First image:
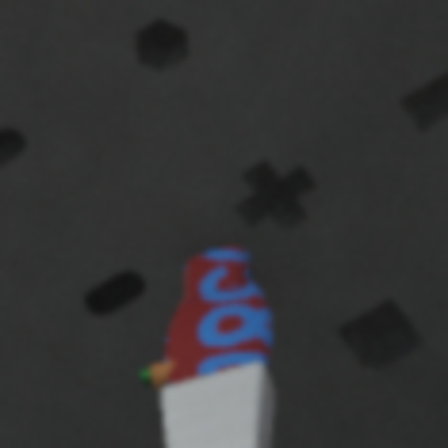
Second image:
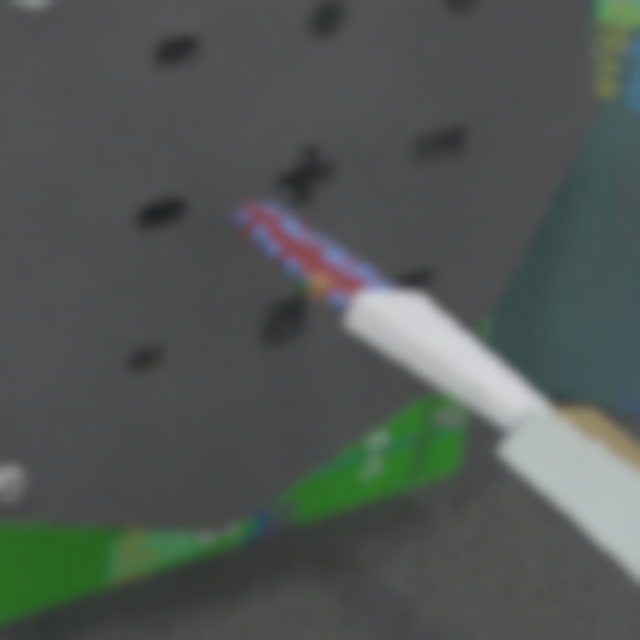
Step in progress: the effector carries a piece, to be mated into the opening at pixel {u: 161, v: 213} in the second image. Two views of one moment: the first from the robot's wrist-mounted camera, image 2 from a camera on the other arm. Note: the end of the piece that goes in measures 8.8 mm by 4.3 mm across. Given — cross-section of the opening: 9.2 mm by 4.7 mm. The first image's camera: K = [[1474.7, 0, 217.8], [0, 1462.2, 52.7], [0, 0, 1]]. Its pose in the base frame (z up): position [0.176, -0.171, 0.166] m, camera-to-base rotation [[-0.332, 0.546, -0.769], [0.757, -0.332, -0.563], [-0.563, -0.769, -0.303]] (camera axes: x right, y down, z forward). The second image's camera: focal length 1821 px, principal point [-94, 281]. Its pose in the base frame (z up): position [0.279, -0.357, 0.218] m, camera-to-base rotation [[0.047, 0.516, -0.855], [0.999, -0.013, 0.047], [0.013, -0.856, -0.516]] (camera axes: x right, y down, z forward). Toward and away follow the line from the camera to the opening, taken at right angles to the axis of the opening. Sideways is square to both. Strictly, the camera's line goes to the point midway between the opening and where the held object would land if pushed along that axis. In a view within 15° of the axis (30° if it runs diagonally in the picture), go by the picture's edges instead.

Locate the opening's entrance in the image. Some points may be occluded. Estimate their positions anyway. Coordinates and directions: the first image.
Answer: [115, 293]

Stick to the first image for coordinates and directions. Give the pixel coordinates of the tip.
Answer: [218, 264]

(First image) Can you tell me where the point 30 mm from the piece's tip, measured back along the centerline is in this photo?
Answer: [218, 394]

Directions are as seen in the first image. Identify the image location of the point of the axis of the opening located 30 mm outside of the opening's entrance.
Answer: [98, 425]

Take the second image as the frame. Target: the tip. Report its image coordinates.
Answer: [256, 217]

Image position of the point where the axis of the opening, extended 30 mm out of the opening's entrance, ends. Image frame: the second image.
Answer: [283, 309]

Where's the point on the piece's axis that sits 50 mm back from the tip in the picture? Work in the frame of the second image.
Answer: [483, 384]

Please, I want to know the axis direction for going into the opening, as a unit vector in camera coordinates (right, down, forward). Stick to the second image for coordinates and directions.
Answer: [-0.44, -0.47, 0.76]

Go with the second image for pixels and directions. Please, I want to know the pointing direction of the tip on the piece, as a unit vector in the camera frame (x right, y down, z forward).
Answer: [-0.44, -0.47, 0.76]

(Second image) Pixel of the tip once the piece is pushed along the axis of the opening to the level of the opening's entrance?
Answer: [244, 208]

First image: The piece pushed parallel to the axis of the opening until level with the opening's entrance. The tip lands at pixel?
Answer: [218, 252]

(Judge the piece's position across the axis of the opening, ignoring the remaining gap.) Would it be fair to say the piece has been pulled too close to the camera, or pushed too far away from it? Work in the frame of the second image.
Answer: pushed

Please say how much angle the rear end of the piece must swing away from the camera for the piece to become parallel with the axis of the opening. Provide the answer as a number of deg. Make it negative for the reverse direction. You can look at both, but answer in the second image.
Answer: 0

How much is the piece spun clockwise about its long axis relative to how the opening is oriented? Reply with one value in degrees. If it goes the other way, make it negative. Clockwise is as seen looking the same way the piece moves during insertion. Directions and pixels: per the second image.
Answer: 16

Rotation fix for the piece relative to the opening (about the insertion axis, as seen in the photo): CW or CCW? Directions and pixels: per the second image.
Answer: CCW

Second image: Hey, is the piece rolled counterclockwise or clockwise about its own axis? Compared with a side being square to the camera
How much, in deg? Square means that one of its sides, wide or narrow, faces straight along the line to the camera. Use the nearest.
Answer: Can't tell exactly from this view: somewhere between 4 degrees counterclockwise and 37 degrees counterclockwise. I'd look again from closer, or from another side.

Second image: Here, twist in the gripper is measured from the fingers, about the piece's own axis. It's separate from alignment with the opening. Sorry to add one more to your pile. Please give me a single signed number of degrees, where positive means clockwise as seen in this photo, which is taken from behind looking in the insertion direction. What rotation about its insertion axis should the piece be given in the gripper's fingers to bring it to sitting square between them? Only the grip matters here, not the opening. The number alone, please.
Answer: 18

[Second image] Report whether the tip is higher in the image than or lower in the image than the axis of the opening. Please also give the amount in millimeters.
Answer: Higher, 8.1 mm

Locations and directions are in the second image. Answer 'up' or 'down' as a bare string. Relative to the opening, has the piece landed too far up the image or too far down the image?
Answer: up

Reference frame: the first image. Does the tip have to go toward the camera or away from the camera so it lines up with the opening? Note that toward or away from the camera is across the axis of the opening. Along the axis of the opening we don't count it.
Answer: Away

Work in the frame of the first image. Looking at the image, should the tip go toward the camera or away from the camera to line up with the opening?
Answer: Away
